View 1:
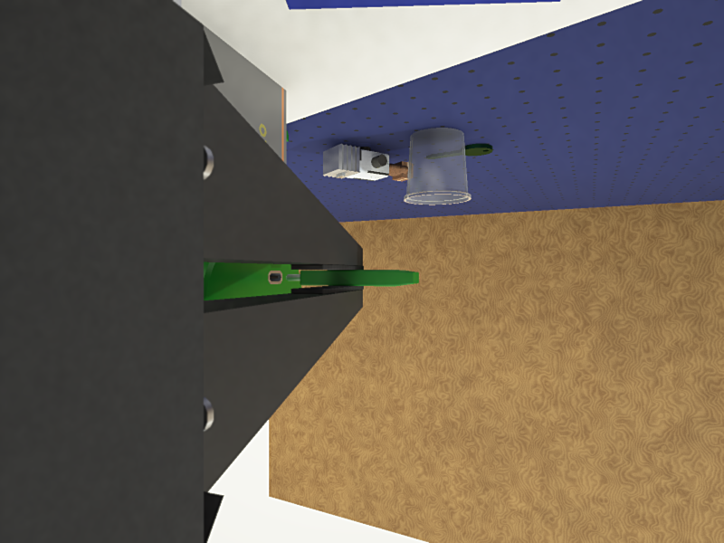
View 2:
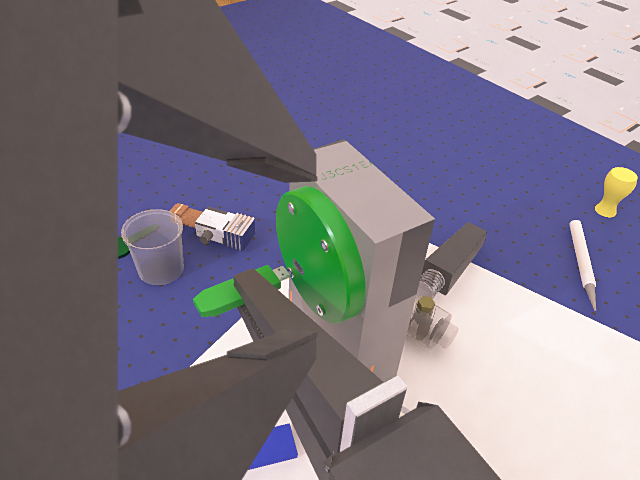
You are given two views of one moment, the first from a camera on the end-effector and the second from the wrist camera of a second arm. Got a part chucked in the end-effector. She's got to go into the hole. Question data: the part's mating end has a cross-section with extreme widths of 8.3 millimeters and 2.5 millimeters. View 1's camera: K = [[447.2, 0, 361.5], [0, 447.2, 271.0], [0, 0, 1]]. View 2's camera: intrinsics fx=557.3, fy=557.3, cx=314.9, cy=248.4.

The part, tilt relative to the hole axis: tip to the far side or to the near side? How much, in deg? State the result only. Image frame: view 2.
0°

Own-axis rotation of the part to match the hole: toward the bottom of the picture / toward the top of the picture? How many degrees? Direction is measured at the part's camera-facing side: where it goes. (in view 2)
0°
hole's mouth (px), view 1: [275, 277]
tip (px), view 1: [291, 277]
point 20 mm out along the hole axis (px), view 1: [322, 277]
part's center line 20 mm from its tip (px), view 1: [339, 277]
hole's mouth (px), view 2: [298, 266]
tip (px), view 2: [286, 271]
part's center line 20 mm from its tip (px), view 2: [251, 285]
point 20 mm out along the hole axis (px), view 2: [263, 280]
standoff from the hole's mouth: 6.9 mm
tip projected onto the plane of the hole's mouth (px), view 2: [298, 266]
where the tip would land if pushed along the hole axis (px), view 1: [275, 277]
